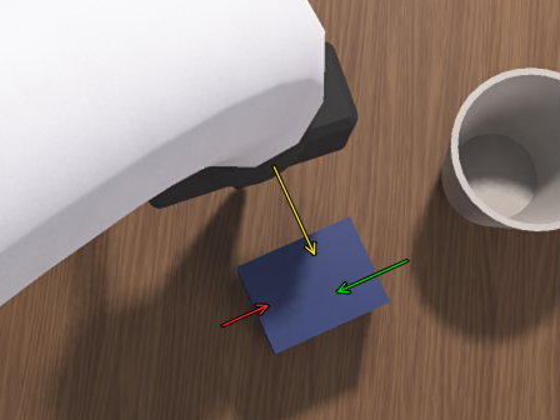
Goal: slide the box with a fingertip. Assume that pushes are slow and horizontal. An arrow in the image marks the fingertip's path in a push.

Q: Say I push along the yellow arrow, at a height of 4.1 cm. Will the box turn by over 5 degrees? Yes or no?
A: Yes

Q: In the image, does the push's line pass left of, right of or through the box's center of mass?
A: Right of it

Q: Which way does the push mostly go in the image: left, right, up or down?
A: down
